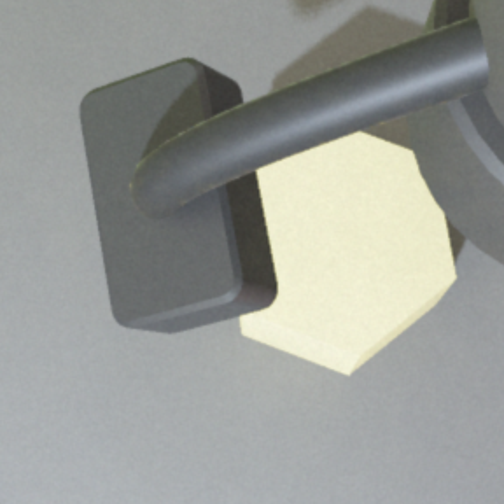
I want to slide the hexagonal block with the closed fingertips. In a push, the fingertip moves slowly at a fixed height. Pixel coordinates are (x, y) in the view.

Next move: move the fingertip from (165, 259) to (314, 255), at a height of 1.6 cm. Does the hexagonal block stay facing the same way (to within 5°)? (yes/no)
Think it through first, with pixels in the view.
In the view, it goes mostly right.
The center of mass is at (334, 250). Projected to the push's height, it's at (332, 254).
The push's line passes through the center of mass.
Pushing right, through the center of mass, slides it with almost no turn.
Answer: yes
